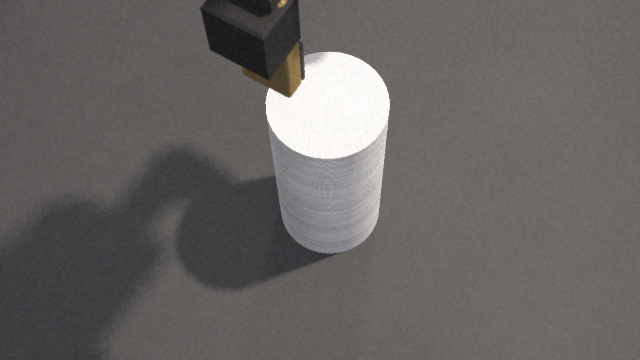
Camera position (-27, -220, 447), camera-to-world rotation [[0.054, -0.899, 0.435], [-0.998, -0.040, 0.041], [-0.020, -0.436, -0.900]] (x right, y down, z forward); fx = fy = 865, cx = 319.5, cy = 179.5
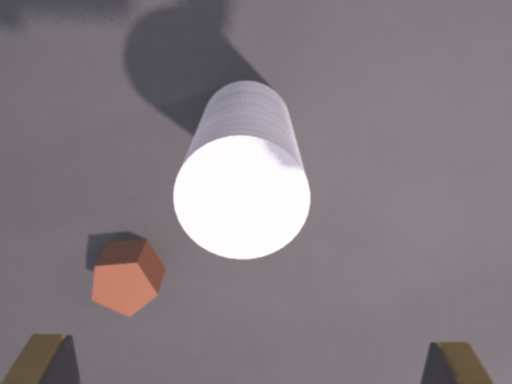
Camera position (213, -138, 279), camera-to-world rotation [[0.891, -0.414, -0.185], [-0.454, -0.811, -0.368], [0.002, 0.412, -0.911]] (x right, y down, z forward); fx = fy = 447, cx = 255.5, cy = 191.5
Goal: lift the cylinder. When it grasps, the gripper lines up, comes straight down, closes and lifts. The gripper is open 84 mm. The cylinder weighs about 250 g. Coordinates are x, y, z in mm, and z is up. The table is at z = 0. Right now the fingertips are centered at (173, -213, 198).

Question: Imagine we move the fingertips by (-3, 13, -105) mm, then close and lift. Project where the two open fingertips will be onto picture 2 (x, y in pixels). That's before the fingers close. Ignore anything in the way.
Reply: (138, 169) and (326, 174)

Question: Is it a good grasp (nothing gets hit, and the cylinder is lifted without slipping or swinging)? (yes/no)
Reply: yes

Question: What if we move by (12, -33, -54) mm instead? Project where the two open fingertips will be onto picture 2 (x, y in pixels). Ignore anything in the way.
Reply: (208, 302) and (430, 307)
